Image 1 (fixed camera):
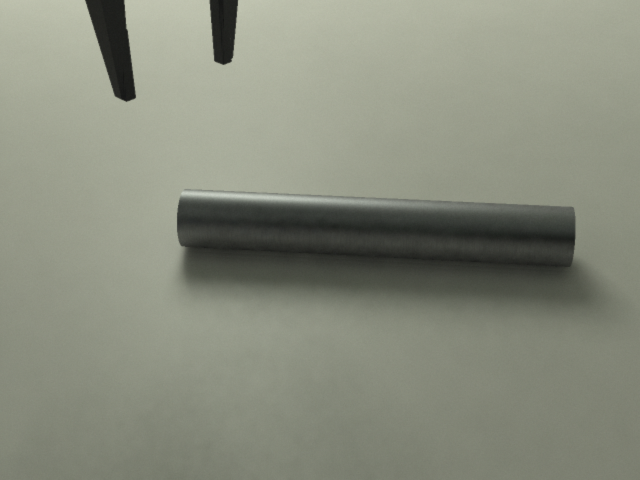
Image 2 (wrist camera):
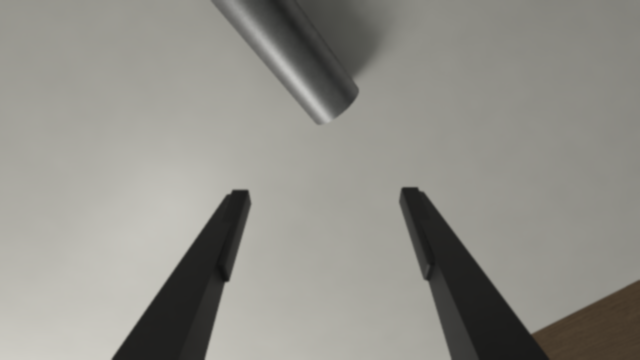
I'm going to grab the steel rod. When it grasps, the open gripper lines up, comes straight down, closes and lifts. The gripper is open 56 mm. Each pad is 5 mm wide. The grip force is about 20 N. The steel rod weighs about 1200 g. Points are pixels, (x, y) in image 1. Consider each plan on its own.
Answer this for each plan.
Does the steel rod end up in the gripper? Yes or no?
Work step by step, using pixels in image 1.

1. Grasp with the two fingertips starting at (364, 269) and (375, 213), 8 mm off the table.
Way in: clear.
The fingers overlap it by 23 mm from their tips.
Width at the pads: 30 mm
Once gripped, the pads press on it head-on.
Weight: about 1200 g
Center of mass: (373, 227), 2 mm horizontally from the middle of where it's gripped
The pads can hold that.
Answer: Yes

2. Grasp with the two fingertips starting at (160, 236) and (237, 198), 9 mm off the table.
Way in: clear.
The fingers overlap it by 22 mm from their tips.
They meet a corner or a slope.
That's too steep for friction to hold.
Answer: No

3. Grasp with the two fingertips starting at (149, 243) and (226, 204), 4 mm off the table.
Way in: clear.
The fingers overlap it by 21 mm from their tips.
They meet a corner or a slope.
That's too steep for friction to hold.
Answer: No

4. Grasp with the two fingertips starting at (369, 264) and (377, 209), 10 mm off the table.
Way in: clear.
The fingers overlap it by 21 mm from their tips.
Width at the pads: 30 mm
Once gripped, the pads press on it head-on.
Weight: about 1200 g
Center of mass: (373, 227), 1 mm horizontally from the middle of where it's gripped
The pads can hold that.
Answer: Yes

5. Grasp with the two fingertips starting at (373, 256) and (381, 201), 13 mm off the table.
Way in: clear.
The fingers overlap it by 18 mm from their tips.
Width at the pads: 31 mm
Once gripped, the pads press on it head-on.
Weight: about 1200 g
Center of mass: (373, 227), 3 mm horizontally from the middle of where it's gripped
The pads can hold that.
Answer: Yes
